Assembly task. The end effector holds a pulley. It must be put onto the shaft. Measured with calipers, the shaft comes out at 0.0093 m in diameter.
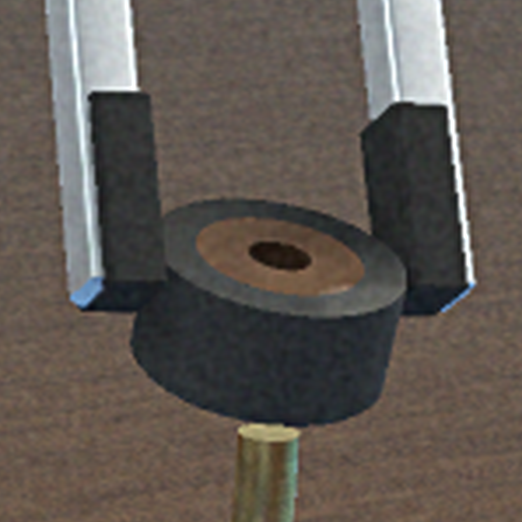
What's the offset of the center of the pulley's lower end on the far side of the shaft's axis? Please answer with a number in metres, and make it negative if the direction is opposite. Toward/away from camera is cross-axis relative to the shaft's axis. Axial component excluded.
-0.0009
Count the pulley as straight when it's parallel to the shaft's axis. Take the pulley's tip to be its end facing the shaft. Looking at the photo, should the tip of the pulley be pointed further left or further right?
It should be pointed further right.
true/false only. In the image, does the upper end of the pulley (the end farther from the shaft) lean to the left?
false
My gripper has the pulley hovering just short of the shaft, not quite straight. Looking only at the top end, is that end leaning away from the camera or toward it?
Toward the camera.
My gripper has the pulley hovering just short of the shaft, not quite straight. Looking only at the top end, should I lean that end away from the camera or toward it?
Away from the camera.
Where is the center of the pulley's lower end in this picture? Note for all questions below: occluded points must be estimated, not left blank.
[256, 366]
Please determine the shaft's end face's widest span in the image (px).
62
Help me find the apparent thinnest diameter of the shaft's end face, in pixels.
17
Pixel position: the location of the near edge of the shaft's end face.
[268, 440]
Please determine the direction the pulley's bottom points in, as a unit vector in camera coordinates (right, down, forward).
[-0.22, 0.92, 0.32]
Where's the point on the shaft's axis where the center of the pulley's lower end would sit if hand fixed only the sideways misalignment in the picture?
[273, 365]
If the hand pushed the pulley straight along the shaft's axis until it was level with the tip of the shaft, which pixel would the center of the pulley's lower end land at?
[251, 432]
